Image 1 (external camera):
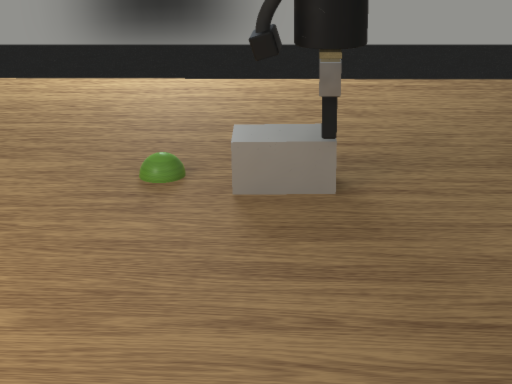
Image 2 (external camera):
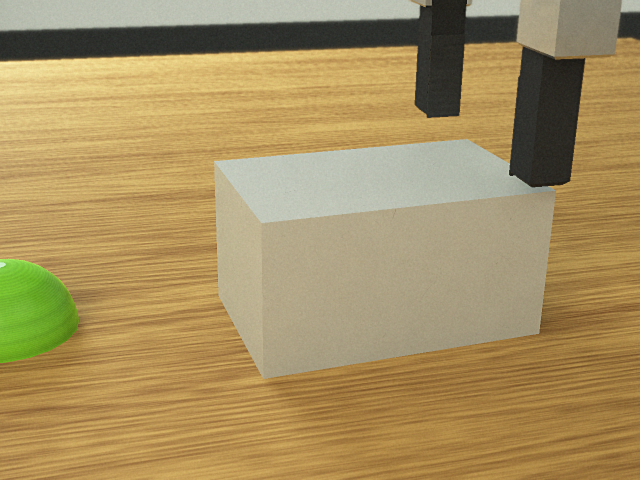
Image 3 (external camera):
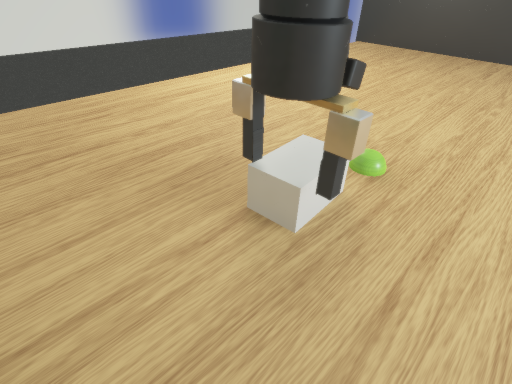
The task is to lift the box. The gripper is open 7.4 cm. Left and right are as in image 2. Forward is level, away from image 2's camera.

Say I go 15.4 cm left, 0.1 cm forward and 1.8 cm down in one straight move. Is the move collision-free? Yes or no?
No
